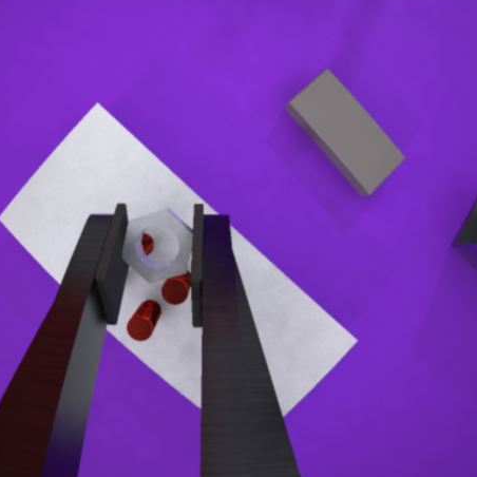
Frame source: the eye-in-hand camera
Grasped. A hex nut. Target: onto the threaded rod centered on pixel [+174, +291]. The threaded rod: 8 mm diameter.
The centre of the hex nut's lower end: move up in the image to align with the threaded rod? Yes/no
no
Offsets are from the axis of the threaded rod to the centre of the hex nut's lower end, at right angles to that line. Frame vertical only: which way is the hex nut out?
Toward the top
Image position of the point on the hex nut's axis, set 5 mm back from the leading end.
(158, 245)
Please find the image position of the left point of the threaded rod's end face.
(161, 291)
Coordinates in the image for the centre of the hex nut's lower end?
(161, 242)
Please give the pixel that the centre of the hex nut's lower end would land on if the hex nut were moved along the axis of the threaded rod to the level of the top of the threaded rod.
(172, 235)
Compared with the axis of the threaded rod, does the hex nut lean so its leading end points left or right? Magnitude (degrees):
0.1 deg right
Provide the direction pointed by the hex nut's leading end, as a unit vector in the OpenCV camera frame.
[0.00, 0.02, 1.00]
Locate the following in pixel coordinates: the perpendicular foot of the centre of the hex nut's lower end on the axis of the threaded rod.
(164, 317)
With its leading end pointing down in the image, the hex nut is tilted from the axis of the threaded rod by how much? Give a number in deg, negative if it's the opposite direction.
-2.8
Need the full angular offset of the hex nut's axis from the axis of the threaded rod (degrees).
2.8
